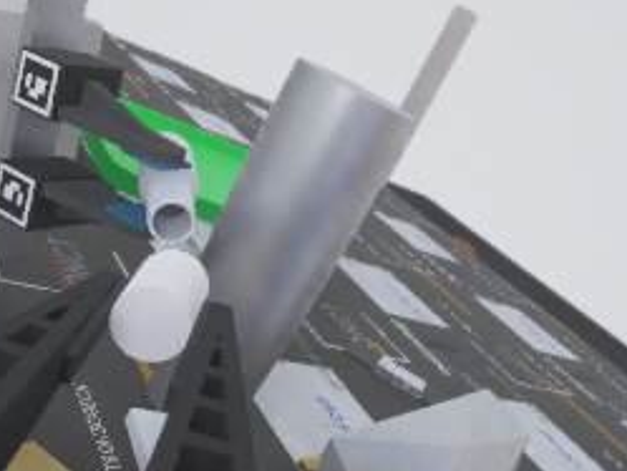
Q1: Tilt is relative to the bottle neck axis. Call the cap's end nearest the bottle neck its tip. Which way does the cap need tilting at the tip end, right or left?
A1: Left
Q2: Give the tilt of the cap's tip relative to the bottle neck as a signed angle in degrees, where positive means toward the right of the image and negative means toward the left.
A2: +12°
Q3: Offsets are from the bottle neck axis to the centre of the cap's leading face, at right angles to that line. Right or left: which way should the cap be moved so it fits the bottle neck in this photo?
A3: right
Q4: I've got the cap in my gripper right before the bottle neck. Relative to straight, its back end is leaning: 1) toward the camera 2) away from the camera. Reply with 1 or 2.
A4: 1
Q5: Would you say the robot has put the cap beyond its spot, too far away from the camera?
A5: Yes
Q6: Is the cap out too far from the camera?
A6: Yes
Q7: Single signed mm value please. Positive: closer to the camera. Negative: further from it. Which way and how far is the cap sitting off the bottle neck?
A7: -3.8
